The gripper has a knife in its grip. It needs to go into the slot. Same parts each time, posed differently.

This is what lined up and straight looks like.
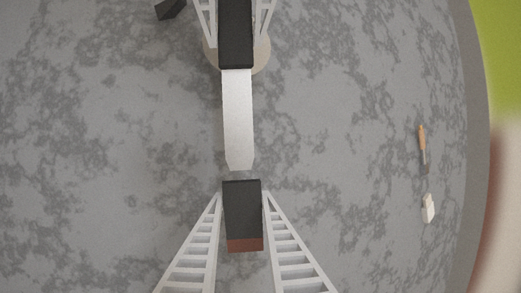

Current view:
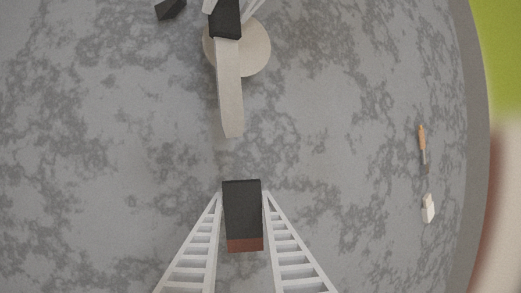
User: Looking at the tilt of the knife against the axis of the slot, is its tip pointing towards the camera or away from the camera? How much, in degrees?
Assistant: Towards, 1.4°
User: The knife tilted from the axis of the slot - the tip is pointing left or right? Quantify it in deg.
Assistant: Right, 2.8°
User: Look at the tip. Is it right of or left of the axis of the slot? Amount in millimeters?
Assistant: Left, 3 mm
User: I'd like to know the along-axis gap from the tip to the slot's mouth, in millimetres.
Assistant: 28 mm

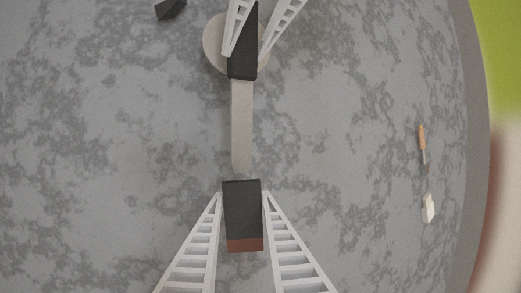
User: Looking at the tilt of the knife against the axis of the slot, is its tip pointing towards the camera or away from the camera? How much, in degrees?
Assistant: Towards, 0.2°
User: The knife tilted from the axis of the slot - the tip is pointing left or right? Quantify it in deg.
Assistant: Left, 2.9°
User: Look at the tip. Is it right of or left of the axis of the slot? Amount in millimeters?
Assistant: Right, 1 mm
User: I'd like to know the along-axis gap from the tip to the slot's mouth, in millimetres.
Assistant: 3 mm
